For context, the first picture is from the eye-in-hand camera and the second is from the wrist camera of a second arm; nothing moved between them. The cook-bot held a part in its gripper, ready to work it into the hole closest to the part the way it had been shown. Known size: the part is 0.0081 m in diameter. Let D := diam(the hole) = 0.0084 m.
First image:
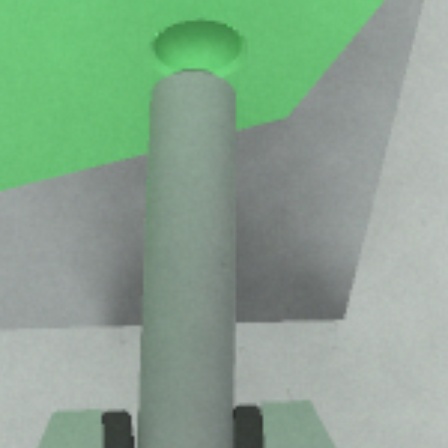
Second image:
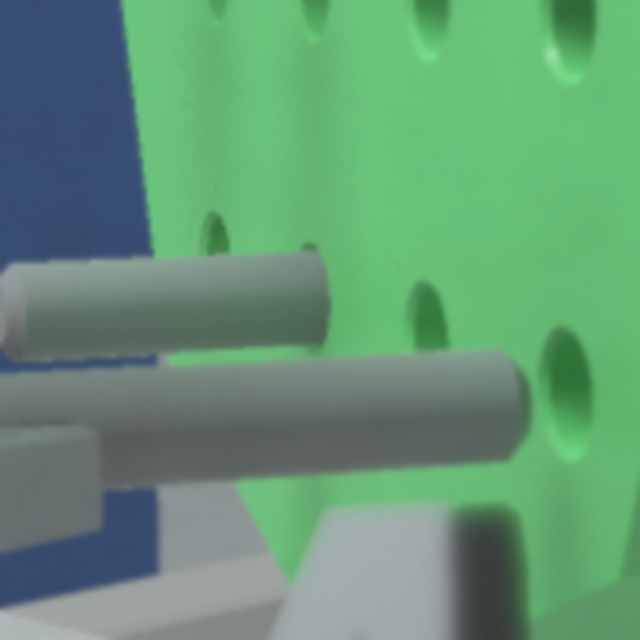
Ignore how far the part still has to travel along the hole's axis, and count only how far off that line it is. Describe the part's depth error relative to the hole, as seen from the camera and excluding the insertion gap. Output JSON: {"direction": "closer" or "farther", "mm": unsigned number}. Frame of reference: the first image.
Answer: {"direction": "farther", "mm": 1}
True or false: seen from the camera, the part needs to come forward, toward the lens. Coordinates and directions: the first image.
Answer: True
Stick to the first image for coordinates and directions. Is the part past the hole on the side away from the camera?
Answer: Yes
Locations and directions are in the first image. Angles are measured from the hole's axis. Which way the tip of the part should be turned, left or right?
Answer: It should be turned to the left.
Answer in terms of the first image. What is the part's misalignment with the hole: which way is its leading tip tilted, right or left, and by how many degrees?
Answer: Right, 3 degrees
